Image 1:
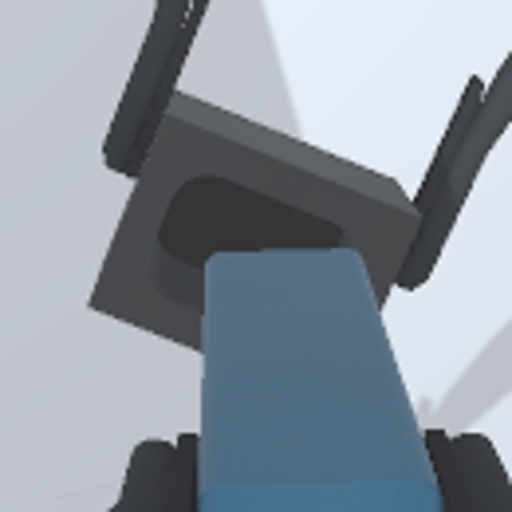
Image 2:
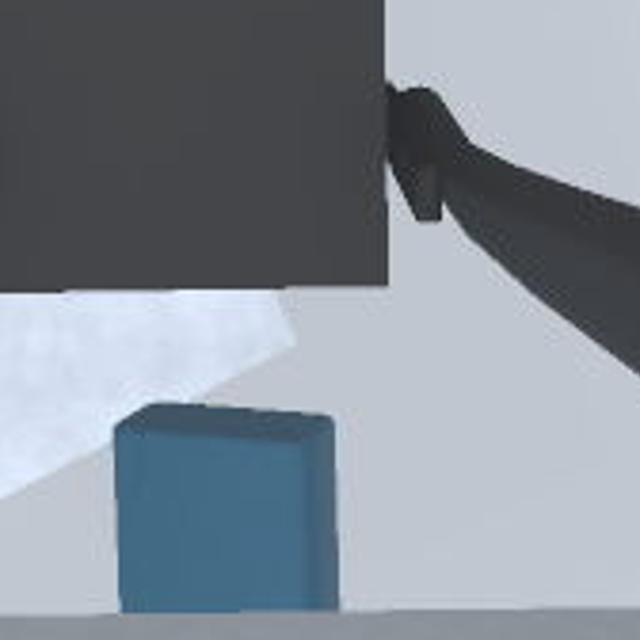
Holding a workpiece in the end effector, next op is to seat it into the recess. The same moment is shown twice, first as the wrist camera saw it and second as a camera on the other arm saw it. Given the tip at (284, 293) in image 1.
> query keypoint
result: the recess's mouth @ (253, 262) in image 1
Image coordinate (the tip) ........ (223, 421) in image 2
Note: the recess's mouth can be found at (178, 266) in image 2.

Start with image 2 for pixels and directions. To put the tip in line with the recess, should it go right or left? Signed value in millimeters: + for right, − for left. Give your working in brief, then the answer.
Tip at (223, 421), recess at (178, 266)
Gap along the axis ≈ 12.4 mm
Pushed straight in, it lands at (220, 266)
Its miss has a component of 41.8 px right
Scale that way ≈ 12.58 px/mm
Offset = 41.8 / 12.58 = 3.3 mm
Answer: -3.3
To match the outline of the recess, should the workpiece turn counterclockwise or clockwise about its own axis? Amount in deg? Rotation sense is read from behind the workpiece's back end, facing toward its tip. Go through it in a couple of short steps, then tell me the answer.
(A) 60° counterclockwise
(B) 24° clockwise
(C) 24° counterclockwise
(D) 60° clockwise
Across its tip, its midline runs from (129, 413) to (321, 429)
Matched to the recess, that would run from (120, 424) to (326, 417)
So it's rolled about 24° counterclockwise
Answer: B
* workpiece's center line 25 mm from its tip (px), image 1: (292, 349)
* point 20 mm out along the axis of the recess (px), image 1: (256, 294)
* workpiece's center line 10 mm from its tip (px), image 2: (227, 543)
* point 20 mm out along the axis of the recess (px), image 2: (183, 515)
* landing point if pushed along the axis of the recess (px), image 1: (281, 273)
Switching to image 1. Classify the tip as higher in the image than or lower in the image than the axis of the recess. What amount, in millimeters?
1.2 mm lower
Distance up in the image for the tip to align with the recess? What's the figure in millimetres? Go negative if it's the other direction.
1.2
